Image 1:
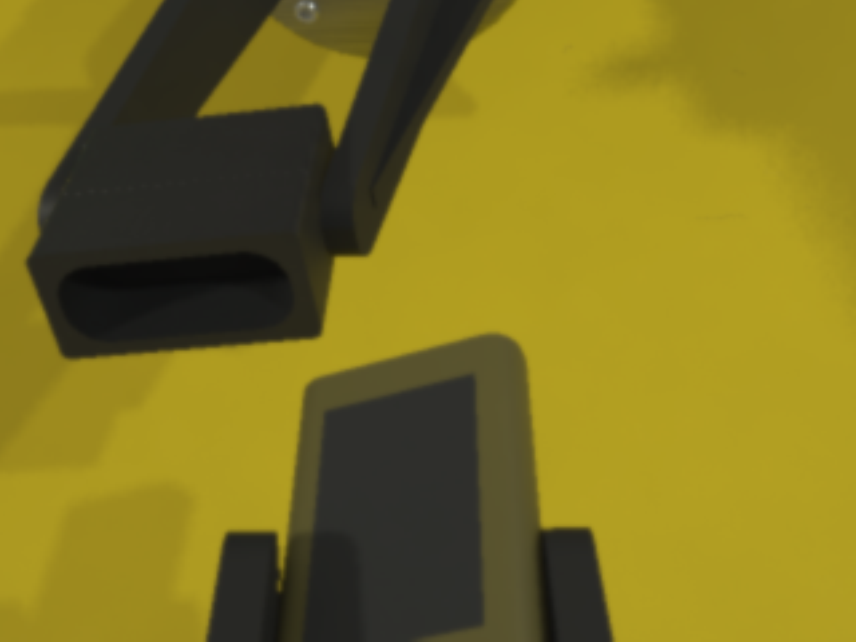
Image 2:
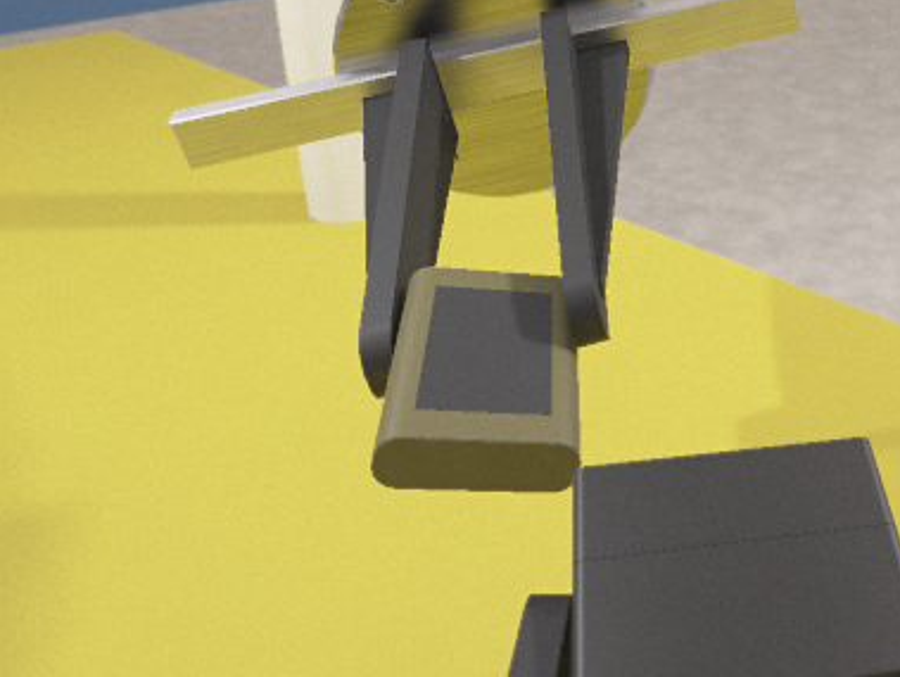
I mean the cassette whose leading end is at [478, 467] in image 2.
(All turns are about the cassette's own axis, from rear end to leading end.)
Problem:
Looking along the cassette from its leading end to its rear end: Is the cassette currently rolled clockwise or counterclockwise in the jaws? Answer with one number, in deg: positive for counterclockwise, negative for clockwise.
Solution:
-21
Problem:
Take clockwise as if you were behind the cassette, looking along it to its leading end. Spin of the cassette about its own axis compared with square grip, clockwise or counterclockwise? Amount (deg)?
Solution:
21° counterclockwise
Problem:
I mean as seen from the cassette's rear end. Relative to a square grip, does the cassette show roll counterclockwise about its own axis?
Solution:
yes
